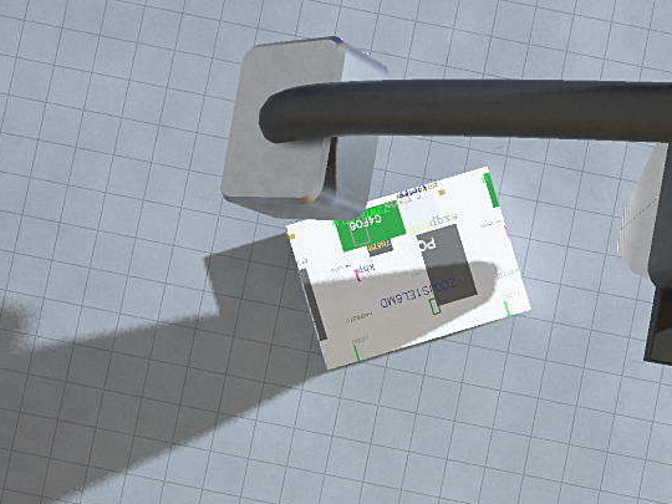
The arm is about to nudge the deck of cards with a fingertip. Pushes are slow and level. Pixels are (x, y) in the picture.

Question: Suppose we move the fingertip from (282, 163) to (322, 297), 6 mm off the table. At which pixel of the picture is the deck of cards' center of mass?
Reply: (406, 270)

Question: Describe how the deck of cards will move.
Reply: It slides, and turns counterclockwise by about 35° (seen from above).
